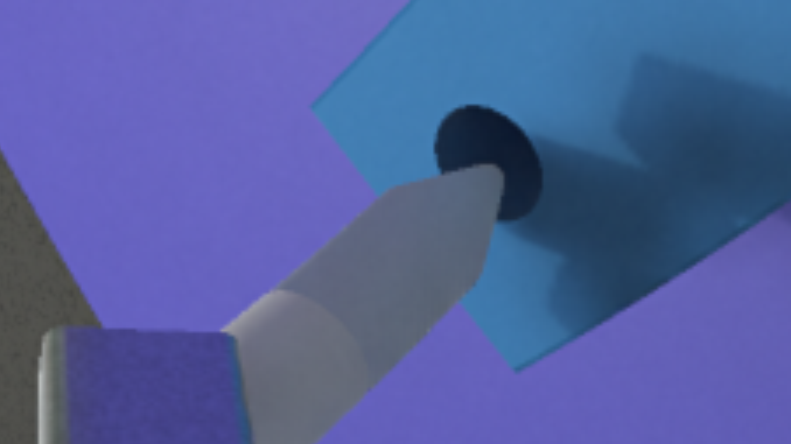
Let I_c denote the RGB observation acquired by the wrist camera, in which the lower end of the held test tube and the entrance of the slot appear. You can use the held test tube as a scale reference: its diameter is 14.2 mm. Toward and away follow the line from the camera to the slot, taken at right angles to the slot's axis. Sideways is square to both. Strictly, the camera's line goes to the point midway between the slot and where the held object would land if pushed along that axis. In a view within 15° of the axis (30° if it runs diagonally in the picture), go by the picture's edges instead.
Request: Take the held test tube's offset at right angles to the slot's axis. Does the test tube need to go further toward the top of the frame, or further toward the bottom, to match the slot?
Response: Further toward the top
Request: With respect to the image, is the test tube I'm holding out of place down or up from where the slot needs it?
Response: down
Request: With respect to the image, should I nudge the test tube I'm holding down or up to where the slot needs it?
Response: up
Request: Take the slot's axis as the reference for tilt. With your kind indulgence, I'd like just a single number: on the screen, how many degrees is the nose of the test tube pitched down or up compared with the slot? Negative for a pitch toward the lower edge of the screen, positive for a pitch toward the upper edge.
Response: +6°
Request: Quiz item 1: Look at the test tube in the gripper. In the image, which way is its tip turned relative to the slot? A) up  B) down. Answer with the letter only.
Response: A
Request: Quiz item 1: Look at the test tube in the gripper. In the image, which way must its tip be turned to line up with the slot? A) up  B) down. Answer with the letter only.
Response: B
